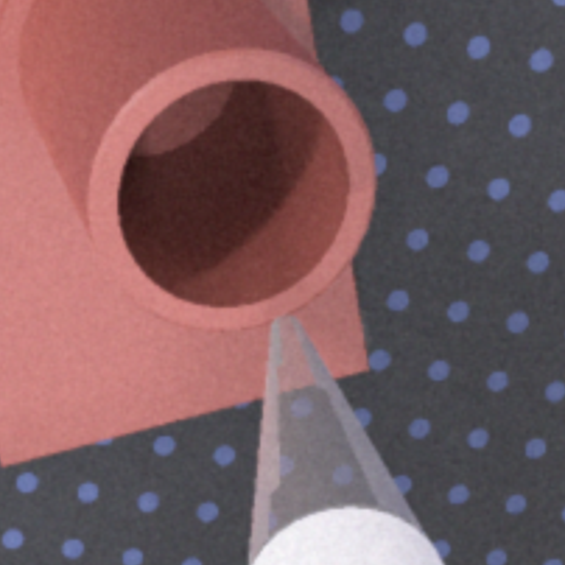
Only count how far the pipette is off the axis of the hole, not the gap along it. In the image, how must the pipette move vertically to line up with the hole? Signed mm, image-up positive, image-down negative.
+4 mm
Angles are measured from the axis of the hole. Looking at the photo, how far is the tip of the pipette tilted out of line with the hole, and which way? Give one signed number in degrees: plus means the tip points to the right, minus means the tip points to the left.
8°
